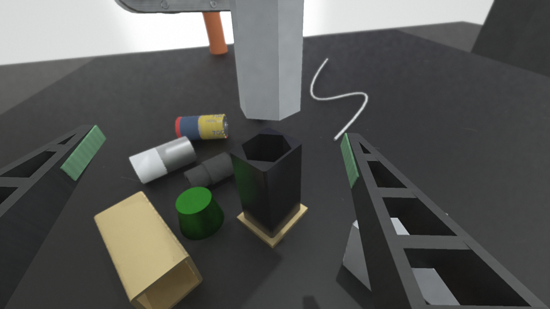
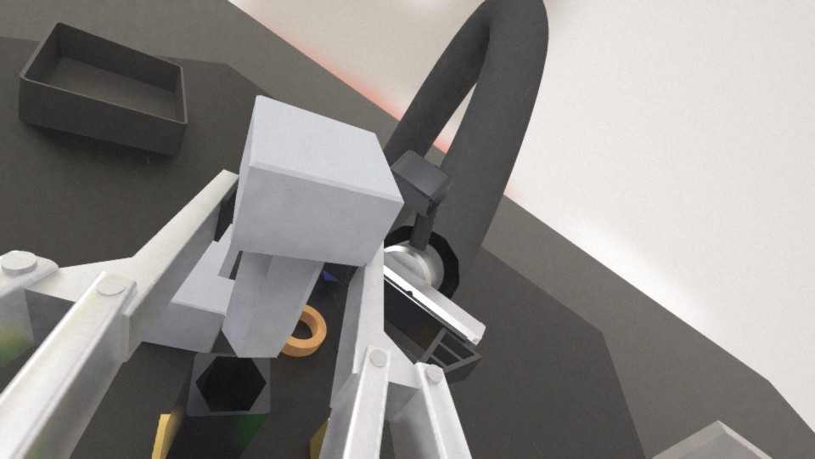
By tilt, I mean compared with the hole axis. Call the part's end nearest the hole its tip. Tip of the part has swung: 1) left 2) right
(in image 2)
2
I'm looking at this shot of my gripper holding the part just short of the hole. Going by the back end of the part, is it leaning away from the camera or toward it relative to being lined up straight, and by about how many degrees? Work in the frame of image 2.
Toward the camera, 5°
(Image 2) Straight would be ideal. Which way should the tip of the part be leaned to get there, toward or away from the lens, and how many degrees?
Toward the lens, 5°
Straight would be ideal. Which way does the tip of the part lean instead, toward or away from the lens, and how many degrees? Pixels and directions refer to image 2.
Away from the lens, 5°
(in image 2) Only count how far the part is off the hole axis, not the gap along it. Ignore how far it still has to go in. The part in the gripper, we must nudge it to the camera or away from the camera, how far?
To the camera, 8 mm.
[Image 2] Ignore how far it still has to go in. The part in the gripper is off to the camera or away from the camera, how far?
Away from the camera, 8 mm.
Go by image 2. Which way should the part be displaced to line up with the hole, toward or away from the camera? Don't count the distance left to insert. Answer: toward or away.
toward
